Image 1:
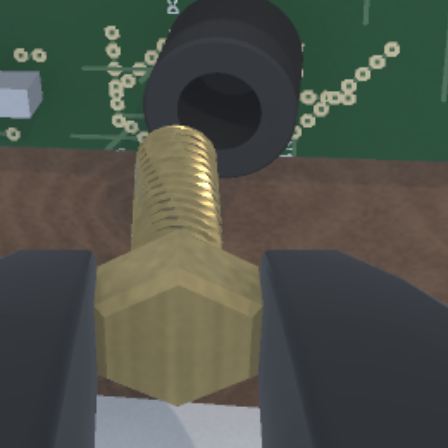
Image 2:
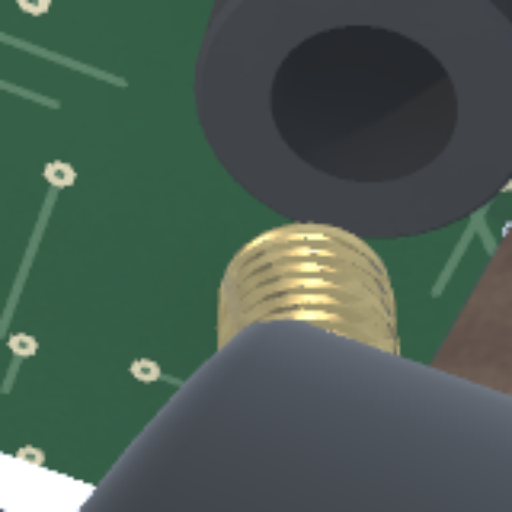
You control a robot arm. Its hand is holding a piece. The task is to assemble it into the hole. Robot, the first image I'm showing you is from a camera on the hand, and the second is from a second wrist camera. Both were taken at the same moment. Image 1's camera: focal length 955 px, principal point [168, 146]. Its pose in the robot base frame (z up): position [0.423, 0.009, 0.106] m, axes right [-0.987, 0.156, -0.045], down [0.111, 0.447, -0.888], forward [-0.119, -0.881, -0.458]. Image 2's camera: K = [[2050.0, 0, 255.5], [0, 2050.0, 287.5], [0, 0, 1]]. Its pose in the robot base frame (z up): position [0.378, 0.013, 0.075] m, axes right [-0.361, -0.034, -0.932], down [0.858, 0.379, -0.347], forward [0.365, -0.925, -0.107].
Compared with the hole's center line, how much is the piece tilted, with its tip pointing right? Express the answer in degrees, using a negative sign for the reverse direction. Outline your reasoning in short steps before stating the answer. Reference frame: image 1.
Tip at [175, 157]
20 mm back along its center line: [177, 295]
If it were straight, that would be at [137, 275]
The difference has a component of 44.0 px right
At about 12.54 px/mm, that's 44.0 / 12.54 = 3.5 mm
Its rear end leans asin(3.5 / 20) = 10° that way, so its tip points left
=> -10
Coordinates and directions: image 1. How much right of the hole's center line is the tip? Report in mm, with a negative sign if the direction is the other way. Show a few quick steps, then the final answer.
Tip at [175, 157], hole at [219, 111]
Gap along the axis ≈ 11.4 mm
Pushed straight in, it lands at [191, 108]
Its miss has a component of 27.1 px left
Scale that way ≈ 9.26 px/mm
Offset = 27.1 / 9.26 = 2.9 mm
=> -2.9
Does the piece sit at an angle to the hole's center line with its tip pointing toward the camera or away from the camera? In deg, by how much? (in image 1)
3° toward
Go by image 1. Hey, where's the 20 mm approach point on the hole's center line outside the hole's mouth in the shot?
[193, 207]
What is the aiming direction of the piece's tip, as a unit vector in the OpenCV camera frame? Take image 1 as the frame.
[0.00, -0.54, 0.84]
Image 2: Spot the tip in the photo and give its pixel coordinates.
[305, 293]
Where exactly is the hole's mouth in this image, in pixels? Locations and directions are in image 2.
[363, 106]
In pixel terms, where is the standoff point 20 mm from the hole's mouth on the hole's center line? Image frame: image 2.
[312, 378]
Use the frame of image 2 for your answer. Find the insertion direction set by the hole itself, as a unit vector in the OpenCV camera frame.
[0.15, -0.63, 0.76]
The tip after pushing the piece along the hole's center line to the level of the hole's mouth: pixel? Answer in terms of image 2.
[334, 148]
